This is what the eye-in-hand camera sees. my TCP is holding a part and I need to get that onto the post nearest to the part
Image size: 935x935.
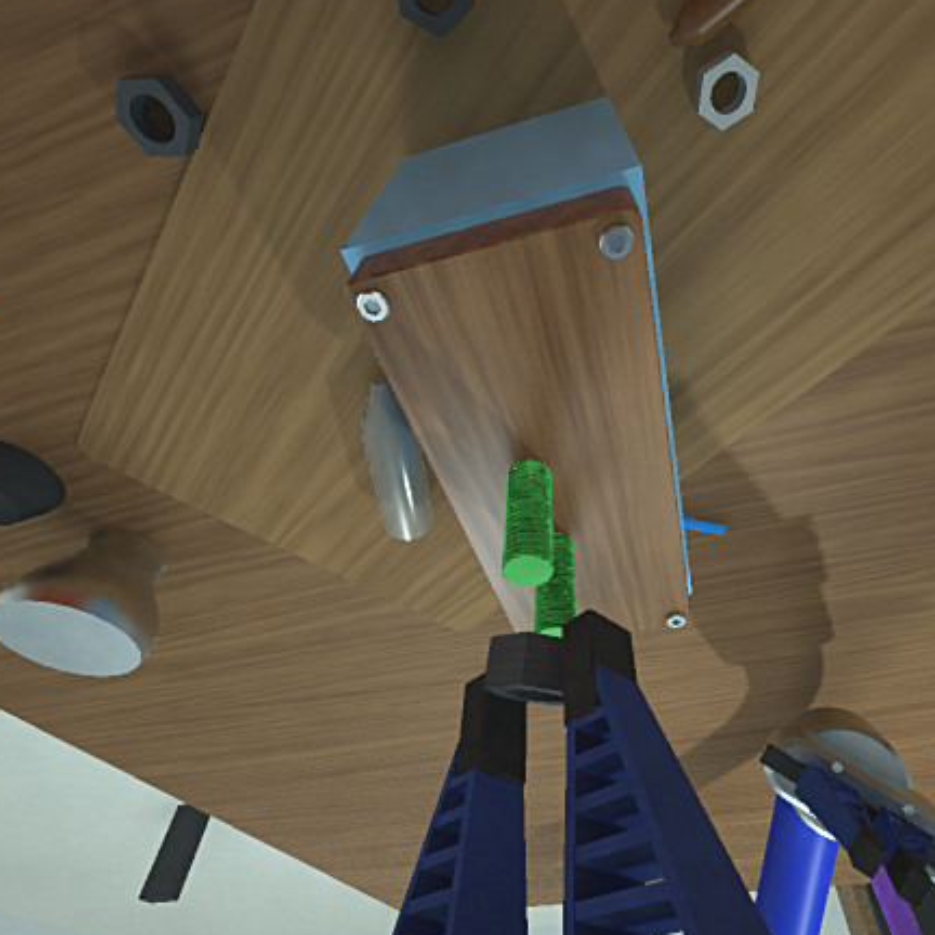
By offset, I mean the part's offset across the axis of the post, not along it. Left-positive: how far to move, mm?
3.6 mm
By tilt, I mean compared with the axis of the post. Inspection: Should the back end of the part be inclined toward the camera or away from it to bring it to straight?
The back end should be inclined 19.6° toward the camera.
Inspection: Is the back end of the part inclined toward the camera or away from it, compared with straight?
The back end is inclined 19.6° away from the camera.
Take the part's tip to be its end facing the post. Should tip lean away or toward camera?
away
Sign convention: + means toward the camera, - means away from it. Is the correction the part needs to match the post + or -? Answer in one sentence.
The correction is +.
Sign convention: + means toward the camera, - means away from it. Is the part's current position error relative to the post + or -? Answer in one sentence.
The error is -.
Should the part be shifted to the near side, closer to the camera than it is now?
Yes
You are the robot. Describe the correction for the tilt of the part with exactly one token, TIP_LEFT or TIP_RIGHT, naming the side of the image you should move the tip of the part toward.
TIP_LEFT
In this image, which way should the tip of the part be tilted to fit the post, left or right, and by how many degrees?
Left, 6.7 degrees
